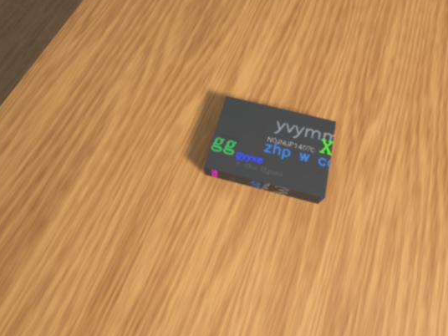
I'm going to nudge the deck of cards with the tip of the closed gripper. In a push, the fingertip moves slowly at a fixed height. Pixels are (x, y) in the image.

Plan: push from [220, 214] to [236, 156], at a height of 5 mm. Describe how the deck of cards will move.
It slides, and turns clockwise by about 20° (seen from above).

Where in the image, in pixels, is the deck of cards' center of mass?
[270, 148]
